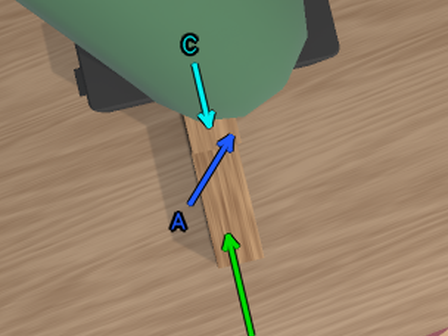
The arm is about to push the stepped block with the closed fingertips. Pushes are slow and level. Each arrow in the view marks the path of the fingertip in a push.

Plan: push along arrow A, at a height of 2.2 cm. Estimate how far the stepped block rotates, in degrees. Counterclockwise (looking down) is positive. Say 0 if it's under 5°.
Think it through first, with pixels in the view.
The push goes from (190, 203) to (230, 136).
In the view, it goes mostly up.
The center of mass is at (216, 159).
The push's line passes through the center of mass.
Pushing up, through the center of mass, slides it with almost no turn.
Answer: 0
